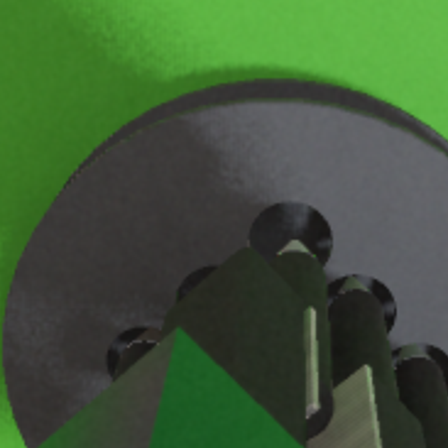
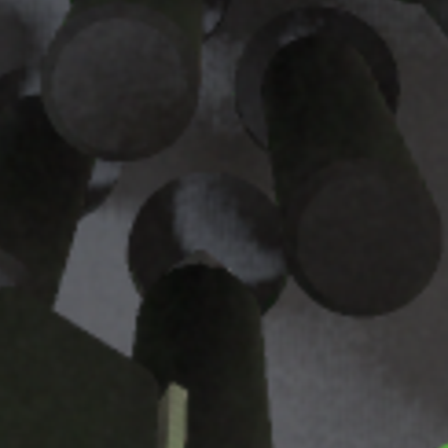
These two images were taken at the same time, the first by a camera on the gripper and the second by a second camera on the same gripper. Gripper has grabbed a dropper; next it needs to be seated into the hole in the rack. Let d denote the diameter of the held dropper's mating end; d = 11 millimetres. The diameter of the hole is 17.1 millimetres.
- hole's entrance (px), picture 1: (290, 242)
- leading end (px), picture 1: (294, 244)
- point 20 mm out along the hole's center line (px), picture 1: (289, 278)
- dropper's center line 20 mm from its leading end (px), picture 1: (294, 281)
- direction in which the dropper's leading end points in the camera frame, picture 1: [0.00, -0.47, 0.88]
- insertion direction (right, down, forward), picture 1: [0.00, -0.47, 0.88]
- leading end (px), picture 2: (200, 259)
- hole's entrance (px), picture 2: (209, 253)
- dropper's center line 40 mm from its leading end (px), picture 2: (196, 422)
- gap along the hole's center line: 1.3 mm
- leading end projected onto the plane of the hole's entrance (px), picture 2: (200, 255)
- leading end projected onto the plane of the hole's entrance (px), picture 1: (294, 242)

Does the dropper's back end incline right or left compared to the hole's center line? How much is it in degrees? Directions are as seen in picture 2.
0°

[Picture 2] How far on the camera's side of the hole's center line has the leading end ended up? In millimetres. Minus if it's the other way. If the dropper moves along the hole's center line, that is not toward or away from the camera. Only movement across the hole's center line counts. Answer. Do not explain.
-0.2

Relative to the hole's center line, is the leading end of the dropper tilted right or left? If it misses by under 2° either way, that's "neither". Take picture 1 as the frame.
neither

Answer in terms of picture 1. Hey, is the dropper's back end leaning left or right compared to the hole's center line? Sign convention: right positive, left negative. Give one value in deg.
0
